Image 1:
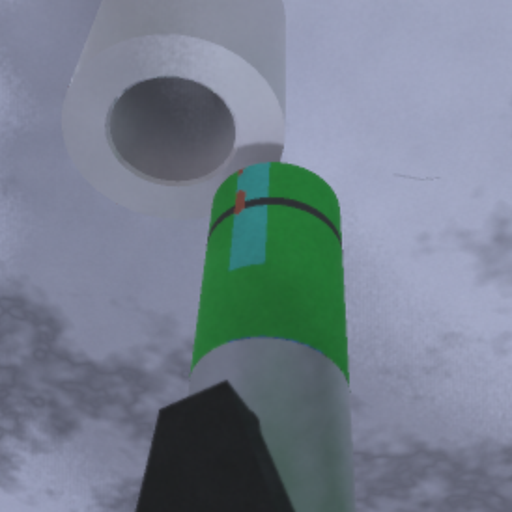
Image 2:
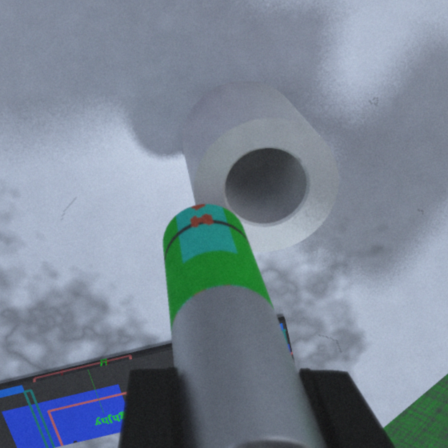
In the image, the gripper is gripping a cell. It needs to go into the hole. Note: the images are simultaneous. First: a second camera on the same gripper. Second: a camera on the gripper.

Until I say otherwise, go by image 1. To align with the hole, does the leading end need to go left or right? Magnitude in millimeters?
16 mm left
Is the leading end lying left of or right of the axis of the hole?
Right
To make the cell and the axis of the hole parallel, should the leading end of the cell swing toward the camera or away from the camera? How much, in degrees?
0 deg
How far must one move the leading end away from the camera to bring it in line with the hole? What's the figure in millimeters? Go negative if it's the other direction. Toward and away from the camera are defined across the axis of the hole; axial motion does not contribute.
-7
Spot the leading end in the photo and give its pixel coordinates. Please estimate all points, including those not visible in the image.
[275, 211]
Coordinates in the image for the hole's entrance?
[171, 133]
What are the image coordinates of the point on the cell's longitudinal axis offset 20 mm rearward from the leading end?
[271, 312]
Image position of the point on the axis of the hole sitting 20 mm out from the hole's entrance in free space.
[155, 220]
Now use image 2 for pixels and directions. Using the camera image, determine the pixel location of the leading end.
[204, 241]
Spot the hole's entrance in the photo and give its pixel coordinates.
[266, 187]
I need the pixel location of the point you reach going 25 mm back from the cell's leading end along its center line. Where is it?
[219, 306]
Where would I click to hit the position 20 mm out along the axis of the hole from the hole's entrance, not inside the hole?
[287, 228]
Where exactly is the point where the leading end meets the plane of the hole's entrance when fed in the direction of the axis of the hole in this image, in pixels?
[200, 225]
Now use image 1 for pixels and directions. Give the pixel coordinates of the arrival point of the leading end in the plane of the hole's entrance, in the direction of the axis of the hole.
[276, 180]
